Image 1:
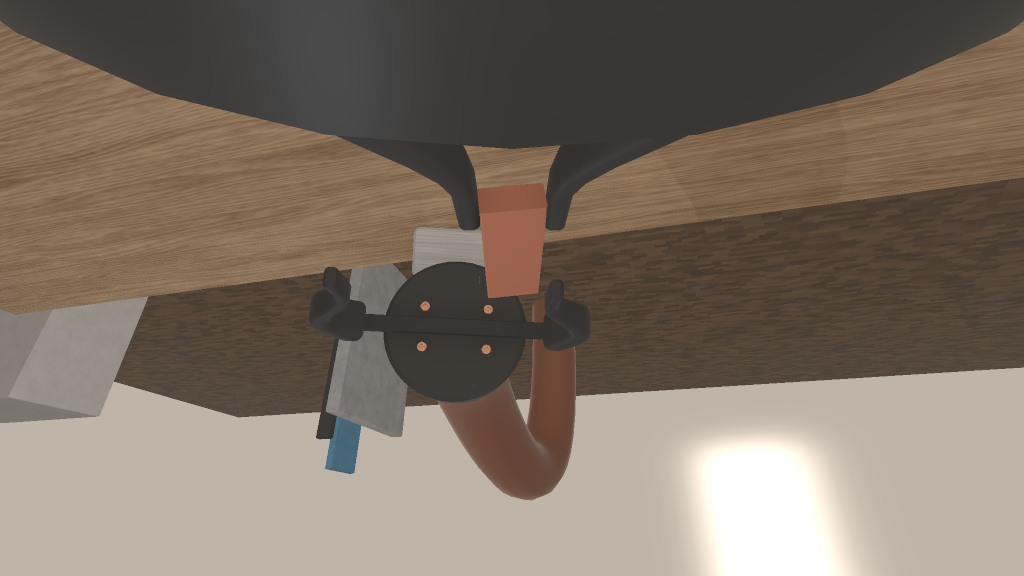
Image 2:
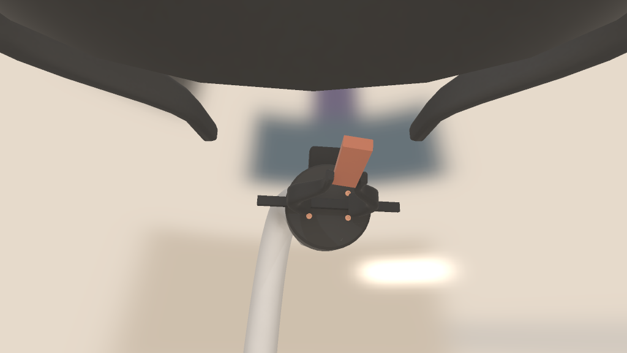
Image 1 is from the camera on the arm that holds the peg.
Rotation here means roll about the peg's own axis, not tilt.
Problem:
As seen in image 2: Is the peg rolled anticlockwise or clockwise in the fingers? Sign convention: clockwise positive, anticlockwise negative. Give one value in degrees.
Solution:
6.6
